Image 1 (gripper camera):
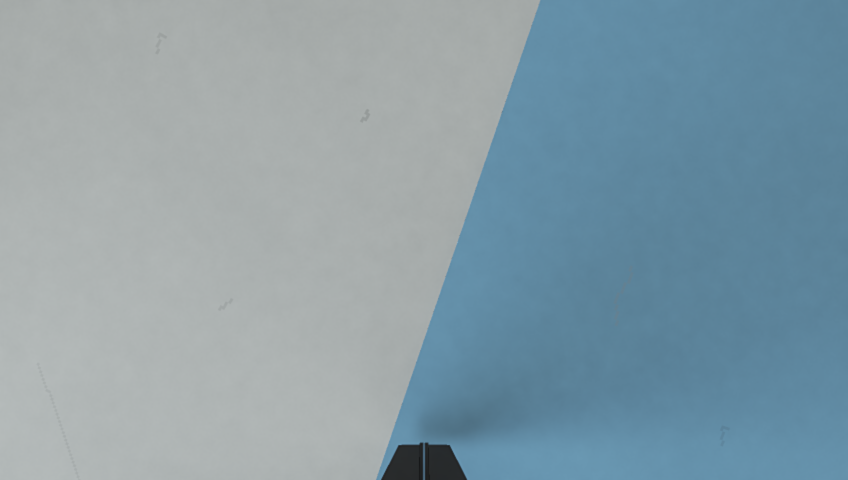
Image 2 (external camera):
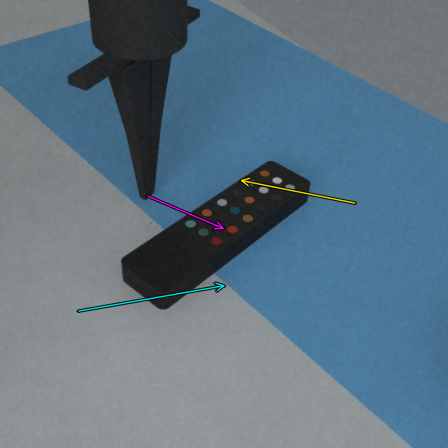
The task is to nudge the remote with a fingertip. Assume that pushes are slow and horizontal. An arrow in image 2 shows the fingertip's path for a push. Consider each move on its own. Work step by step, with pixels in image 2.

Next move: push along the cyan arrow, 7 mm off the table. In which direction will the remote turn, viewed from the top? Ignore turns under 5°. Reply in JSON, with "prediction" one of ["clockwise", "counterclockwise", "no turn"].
Center of mass: (222, 227)
Path: (78, 311) to (223, 285)
Looking along the push, its line passes 52 mm right of the center of mass.
Pushing on the right turns it counterclockwise.
Answer: {"prediction": "counterclockwise"}

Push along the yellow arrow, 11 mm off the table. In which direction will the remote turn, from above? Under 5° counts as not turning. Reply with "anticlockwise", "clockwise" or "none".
Center of mass: (222, 227)
Path: (355, 203) to (241, 180)
Looking along the push, its line passes 52 mm right of the center of mass.
Pushing on the right turns it counterclockwise.
Answer: anticlockwise
